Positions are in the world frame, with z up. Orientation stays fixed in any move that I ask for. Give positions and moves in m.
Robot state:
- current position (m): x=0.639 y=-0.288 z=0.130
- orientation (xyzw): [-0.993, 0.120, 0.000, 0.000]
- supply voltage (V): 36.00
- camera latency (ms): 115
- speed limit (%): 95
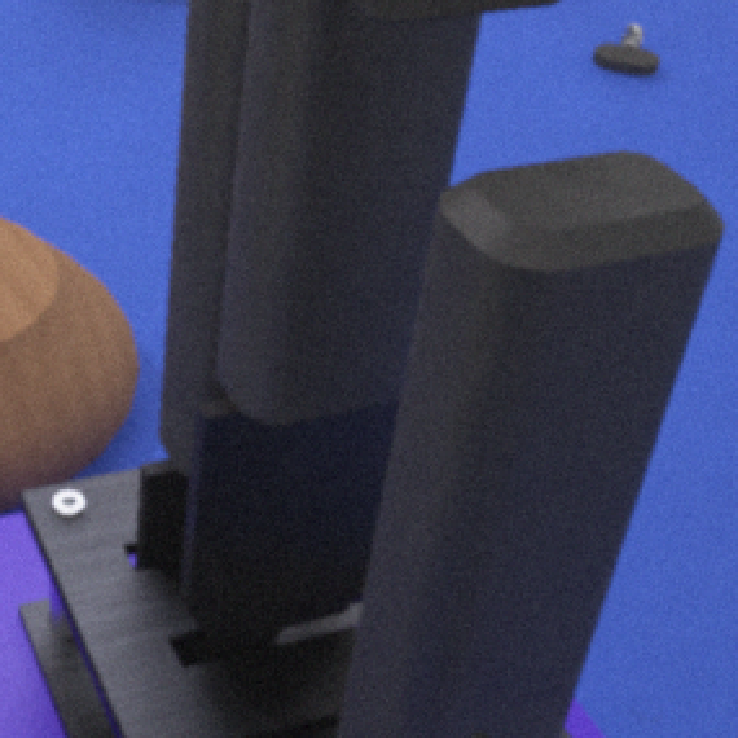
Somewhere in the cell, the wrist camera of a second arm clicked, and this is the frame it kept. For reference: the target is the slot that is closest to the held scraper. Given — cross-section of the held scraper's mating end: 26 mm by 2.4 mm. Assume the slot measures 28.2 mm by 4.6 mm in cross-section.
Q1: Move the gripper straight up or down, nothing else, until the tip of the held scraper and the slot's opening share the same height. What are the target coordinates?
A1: x=0.639 y=-0.288 z=0.130

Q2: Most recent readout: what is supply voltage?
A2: 36.00 V

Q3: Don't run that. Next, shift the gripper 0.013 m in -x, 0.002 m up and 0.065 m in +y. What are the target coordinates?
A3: x=0.626 y=-0.223 z=0.132
